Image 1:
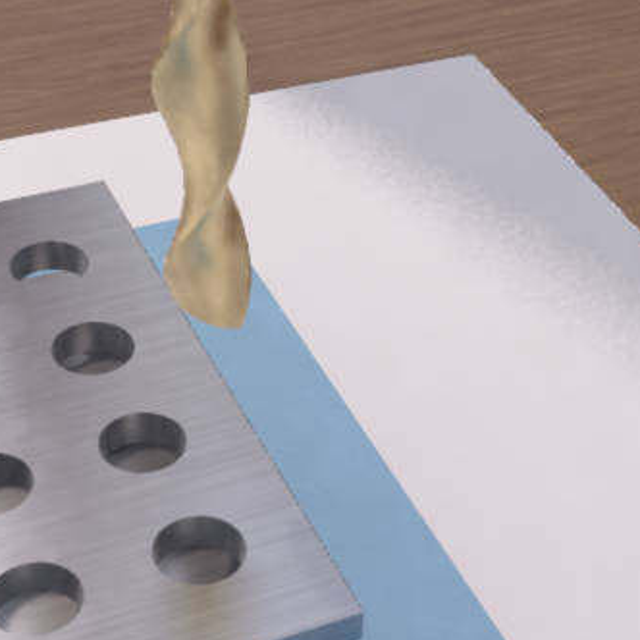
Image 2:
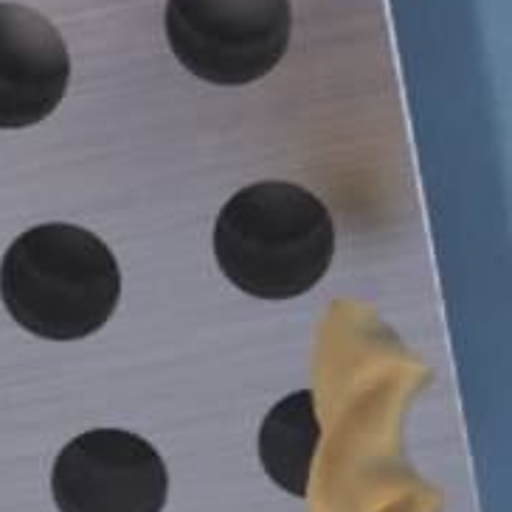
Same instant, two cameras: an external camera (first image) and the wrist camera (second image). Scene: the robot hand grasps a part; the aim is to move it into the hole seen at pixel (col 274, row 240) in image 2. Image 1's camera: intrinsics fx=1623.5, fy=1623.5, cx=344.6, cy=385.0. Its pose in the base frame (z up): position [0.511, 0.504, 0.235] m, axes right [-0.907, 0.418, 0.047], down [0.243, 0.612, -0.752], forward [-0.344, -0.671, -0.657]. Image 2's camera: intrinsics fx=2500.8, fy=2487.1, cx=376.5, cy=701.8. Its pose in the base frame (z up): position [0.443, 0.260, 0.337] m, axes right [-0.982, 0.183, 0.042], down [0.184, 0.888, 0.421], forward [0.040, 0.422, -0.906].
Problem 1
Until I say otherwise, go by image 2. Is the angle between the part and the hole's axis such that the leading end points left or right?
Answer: right
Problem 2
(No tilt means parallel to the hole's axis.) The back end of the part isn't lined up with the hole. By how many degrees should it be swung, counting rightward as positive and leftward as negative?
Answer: +2°
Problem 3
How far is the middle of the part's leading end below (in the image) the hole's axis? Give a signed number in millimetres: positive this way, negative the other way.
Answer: 3.7
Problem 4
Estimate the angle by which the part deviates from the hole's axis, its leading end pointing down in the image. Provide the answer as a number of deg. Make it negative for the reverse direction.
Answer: -4
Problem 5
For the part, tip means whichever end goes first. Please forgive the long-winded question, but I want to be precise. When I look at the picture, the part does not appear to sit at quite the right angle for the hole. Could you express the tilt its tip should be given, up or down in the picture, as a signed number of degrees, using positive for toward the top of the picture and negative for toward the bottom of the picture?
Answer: -4°
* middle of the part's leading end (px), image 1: [208, 308]
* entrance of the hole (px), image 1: [142, 442]
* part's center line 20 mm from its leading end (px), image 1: [204, 197]
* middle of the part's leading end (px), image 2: [372, 344]
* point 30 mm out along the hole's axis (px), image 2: [275, 316]
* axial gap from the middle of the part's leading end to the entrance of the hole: 27.7 mm
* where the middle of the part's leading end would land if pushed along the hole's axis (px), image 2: [362, 272]
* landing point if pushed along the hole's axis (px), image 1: [209, 450]
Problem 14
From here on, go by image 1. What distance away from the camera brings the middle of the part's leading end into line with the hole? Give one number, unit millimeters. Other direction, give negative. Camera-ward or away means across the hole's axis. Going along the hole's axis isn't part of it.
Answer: 2.2
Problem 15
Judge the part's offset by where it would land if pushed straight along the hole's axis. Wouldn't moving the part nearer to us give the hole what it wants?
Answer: No
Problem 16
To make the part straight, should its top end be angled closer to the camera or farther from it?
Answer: It should be angled farther from the camera.
